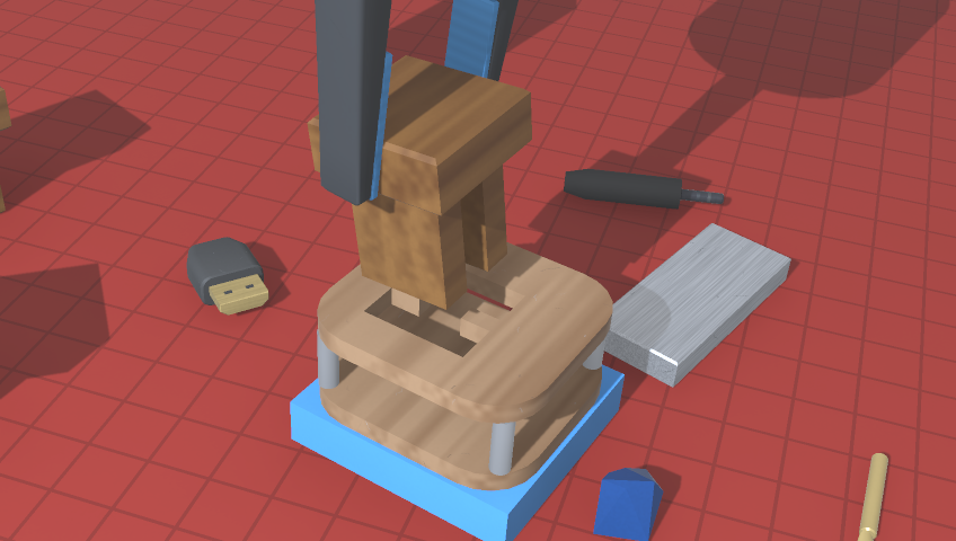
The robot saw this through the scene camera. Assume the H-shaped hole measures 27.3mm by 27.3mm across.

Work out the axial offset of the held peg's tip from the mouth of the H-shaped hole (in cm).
0.9

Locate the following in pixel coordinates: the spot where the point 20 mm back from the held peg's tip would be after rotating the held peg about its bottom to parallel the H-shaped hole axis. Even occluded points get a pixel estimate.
[439, 195]

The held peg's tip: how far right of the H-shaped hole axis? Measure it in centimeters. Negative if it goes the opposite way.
-0.3

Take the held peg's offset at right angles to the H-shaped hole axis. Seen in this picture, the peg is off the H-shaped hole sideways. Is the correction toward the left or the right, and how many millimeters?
Toward the right, 3 mm

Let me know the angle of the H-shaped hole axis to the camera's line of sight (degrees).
51.6

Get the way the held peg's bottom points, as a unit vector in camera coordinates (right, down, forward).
[0.06, 0.79, 0.61]

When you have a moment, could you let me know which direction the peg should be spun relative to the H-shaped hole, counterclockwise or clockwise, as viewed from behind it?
Counterclockwise

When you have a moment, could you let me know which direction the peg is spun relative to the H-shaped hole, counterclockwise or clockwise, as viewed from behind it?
Clockwise

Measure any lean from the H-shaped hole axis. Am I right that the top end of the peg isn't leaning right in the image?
Yes

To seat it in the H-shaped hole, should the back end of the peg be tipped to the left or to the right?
right

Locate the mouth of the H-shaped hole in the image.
[445, 303]

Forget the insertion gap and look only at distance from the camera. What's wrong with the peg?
Too far from the camera.

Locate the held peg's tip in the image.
[435, 267]

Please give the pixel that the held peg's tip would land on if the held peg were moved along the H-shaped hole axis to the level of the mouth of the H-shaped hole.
[434, 298]

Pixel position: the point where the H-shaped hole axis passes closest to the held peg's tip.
[447, 273]

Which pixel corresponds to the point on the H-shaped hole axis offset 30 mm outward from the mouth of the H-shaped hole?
[451, 196]

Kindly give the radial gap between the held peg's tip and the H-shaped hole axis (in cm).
0.3
